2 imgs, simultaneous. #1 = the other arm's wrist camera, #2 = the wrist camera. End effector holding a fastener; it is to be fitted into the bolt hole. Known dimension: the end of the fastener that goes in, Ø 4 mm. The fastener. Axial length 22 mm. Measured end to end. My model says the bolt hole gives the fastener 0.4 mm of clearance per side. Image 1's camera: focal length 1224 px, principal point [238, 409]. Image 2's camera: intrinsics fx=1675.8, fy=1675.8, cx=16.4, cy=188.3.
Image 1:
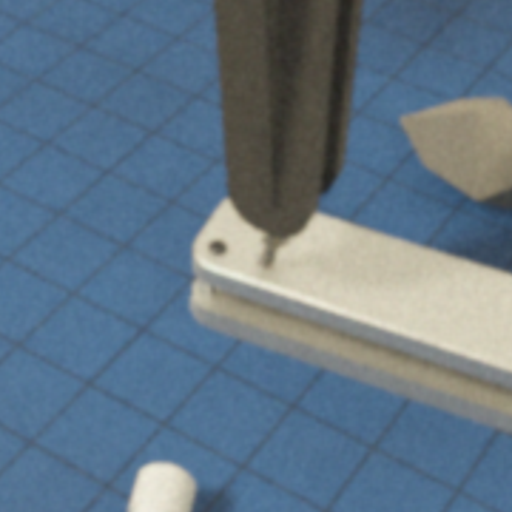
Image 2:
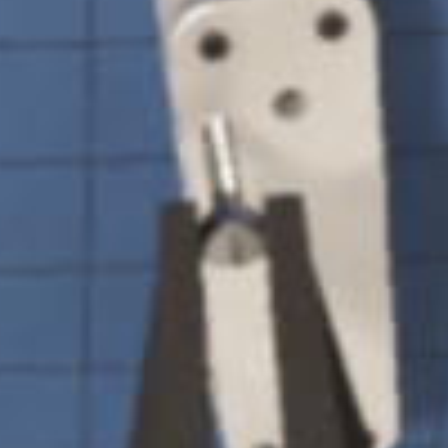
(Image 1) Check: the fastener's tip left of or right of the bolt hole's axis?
left

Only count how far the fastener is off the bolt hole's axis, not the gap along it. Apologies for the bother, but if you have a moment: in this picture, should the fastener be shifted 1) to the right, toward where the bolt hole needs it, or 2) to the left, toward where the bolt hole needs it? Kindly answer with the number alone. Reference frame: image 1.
1

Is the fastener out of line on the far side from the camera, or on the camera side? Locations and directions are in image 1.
On the camera side, 9.7 mm.

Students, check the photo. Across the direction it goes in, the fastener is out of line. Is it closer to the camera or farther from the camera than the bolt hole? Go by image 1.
Closer

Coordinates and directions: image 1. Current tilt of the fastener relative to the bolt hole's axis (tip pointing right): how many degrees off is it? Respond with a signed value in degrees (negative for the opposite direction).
-6
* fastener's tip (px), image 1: [264, 263]
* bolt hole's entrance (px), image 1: [280, 239]
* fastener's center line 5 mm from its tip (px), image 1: [268, 246]
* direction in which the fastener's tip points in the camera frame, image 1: [-0.14, 0.56, 0.81]
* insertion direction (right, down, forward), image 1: [-0.04, 0.64, 0.77]
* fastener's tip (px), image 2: [214, 128]
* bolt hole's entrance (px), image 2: [290, 104]
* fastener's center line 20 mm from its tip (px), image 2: [232, 236]
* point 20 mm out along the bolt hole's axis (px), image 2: [320, 191]
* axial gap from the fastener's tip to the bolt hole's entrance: 1.8 mm
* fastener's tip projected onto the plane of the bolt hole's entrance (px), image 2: [212, 121]
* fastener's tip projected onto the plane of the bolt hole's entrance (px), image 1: [264, 269]
